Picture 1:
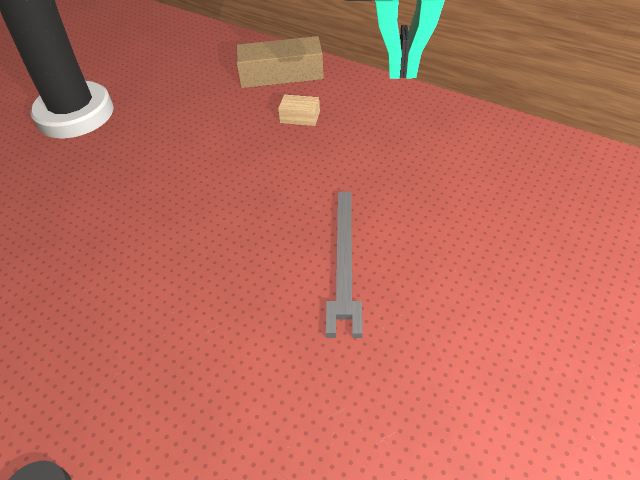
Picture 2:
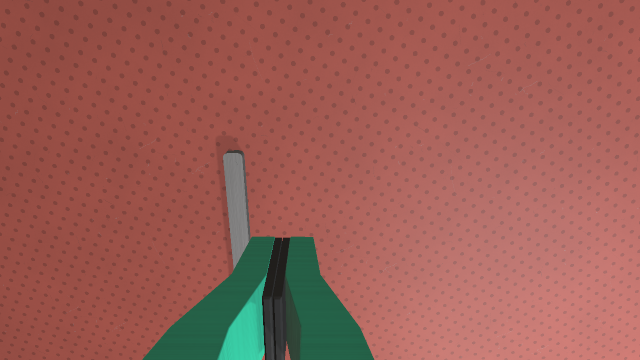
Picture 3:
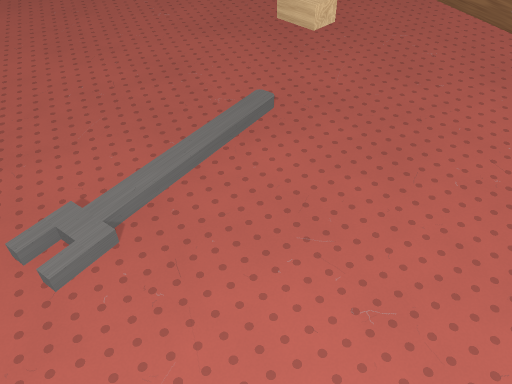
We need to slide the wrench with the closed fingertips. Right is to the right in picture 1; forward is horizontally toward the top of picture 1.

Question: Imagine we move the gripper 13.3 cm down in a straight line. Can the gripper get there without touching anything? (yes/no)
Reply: yes
